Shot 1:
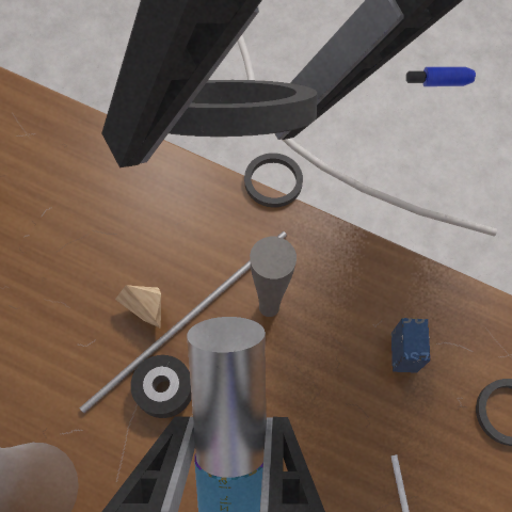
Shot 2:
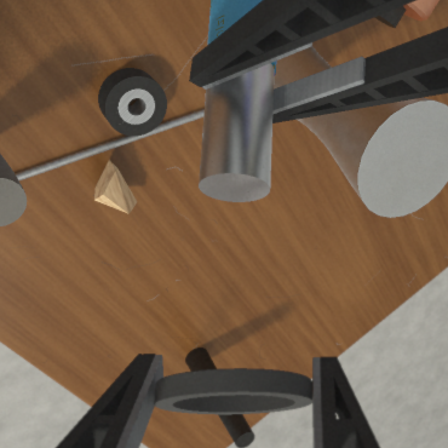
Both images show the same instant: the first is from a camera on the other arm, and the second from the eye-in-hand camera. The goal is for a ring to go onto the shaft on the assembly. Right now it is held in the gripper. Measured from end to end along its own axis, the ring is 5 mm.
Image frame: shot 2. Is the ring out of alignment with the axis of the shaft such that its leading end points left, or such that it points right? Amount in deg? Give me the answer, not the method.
Left, 2°
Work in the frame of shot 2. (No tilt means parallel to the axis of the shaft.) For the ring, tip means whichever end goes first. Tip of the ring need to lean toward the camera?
Yes
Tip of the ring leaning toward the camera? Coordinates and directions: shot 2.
No
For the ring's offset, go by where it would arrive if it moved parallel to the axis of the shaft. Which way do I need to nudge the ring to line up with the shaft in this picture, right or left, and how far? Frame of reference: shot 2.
Left, 3 mm
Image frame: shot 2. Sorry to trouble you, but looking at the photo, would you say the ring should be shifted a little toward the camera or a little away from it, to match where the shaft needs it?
away
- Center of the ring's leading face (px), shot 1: x=226, y=117
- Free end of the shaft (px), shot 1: x=226, y=333
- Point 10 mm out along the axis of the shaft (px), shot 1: x=224, y=300
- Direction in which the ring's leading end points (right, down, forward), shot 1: [0.00, 0.88, 0.47]
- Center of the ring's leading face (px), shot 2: x=234, y=382
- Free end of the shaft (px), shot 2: x=234, y=188
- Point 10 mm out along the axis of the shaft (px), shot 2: x=232, y=219
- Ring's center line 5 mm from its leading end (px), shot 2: x=234, y=402
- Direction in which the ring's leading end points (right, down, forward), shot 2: [-0.03, -0.92, 0.38]
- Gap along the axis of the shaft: 58 mm
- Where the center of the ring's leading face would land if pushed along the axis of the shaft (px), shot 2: x=244, y=178
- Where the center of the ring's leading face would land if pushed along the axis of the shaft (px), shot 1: x=235, y=346
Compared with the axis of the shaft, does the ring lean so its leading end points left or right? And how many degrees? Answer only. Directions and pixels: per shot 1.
0°
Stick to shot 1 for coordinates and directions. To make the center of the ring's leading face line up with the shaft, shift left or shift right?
Left
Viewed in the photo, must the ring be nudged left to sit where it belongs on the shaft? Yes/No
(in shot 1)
Yes
